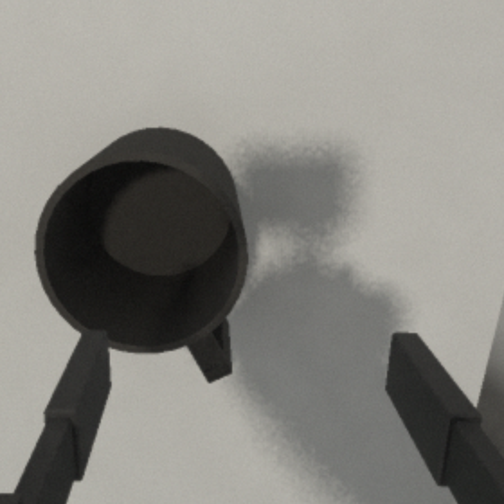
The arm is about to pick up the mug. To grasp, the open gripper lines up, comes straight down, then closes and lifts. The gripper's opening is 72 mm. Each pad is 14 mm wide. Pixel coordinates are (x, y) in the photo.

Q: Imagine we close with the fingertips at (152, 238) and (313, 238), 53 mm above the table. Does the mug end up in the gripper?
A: Yes.
